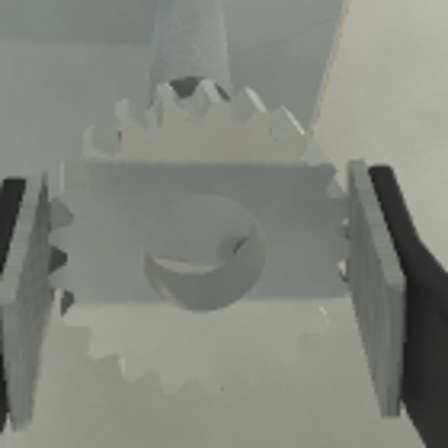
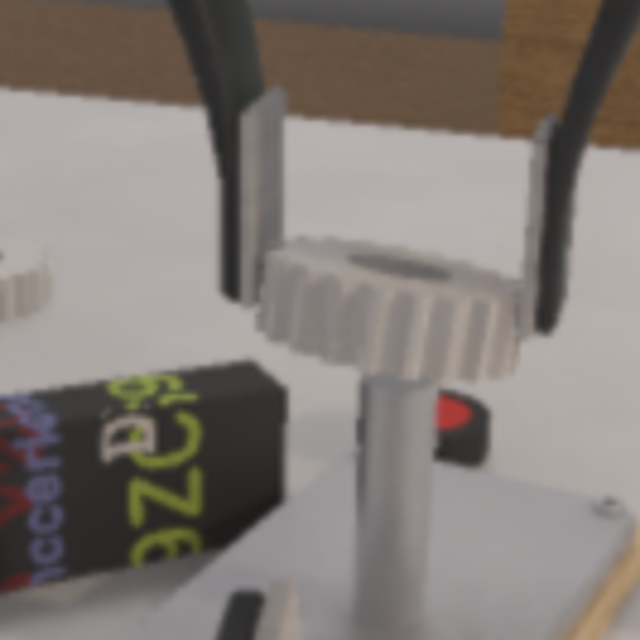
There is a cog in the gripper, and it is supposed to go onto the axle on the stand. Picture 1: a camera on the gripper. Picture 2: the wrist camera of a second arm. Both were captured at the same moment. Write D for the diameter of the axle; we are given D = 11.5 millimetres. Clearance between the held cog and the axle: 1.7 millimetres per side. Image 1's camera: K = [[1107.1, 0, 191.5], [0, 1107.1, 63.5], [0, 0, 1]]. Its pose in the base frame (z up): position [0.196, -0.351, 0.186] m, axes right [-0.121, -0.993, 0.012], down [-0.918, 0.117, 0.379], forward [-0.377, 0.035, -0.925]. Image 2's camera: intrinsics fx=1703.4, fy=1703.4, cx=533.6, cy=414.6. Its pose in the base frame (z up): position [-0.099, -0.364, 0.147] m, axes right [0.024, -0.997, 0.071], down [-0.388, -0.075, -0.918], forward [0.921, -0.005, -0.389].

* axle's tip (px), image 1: (191, 117)
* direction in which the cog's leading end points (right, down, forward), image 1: [-0.11, -0.22, 0.97]
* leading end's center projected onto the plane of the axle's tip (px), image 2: (384, 403)
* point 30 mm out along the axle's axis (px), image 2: (407, 179)
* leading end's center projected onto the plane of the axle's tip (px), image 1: (193, 187)
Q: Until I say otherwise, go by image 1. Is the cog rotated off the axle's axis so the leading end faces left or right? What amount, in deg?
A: left, 6°
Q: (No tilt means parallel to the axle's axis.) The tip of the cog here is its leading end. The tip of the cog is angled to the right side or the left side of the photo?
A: It is angled to the left side.
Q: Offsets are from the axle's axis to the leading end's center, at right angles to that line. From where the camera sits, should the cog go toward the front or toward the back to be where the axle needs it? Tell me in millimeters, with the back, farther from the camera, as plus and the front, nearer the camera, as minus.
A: -11 mm
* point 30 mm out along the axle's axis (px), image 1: (194, 235)
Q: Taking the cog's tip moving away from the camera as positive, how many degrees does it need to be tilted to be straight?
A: -9°
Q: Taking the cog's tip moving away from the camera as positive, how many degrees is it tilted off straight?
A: 9°
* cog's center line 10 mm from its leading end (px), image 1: (203, 249)
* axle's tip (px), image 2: (398, 376)
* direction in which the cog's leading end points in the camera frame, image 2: [-0.19, 0.95, 0.24]
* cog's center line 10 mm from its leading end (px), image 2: (398, 276)
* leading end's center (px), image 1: (194, 220)
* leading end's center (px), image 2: (386, 345)
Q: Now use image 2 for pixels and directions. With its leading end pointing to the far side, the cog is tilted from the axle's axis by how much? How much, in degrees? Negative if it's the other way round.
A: -8
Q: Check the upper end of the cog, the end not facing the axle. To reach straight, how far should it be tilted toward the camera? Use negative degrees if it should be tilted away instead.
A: 8°
